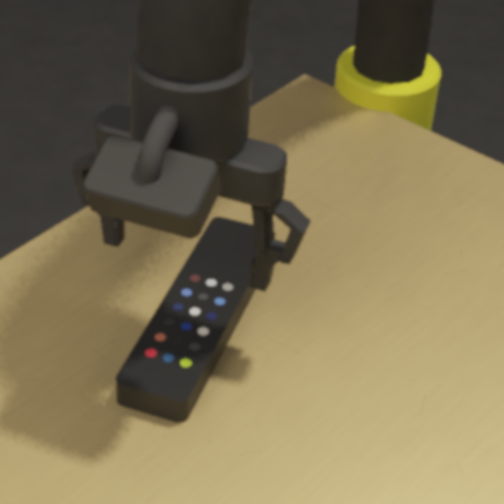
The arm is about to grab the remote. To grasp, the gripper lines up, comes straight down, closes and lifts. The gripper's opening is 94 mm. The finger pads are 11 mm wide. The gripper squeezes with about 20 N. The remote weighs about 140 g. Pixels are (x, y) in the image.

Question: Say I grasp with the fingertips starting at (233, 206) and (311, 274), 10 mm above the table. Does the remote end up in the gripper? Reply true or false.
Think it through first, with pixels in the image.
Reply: Way in: clear.
The fingers overlap it by 10 mm from their tips.
They only catch its edge, so the first finger pushes it aside.
Answer: false
